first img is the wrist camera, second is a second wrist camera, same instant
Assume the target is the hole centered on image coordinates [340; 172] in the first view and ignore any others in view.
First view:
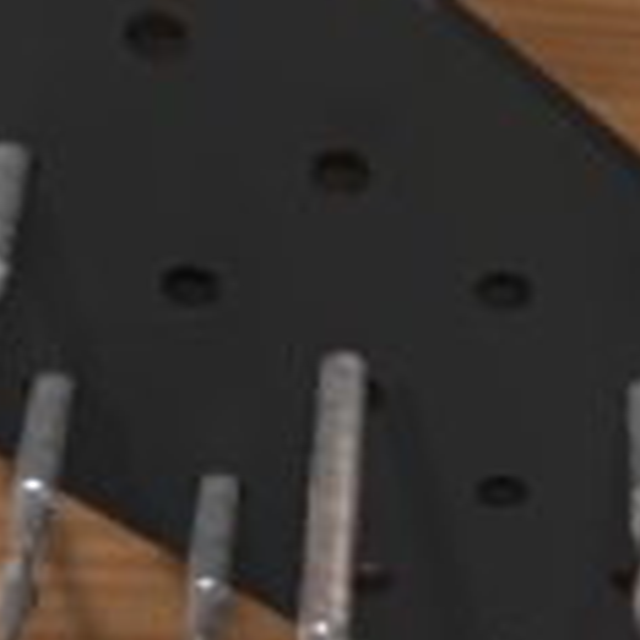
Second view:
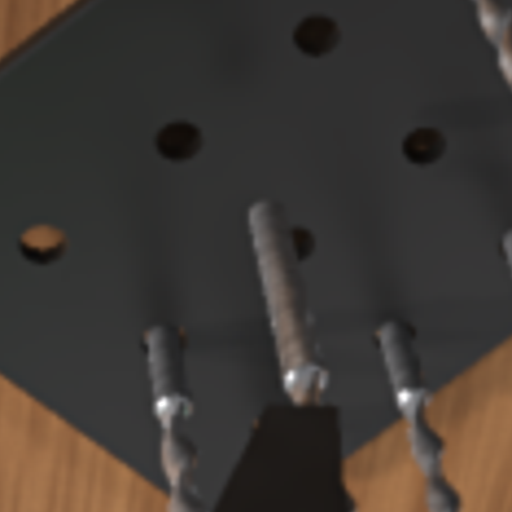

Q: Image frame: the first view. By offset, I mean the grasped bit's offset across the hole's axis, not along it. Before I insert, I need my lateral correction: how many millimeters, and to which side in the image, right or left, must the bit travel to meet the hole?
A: 1.4 mm, left

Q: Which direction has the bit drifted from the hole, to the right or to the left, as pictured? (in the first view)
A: It has drifted to the right.

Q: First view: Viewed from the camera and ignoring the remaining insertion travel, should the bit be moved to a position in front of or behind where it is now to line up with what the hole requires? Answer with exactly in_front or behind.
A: in_front

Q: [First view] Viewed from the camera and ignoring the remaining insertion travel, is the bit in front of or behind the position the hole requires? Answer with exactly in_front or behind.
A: behind
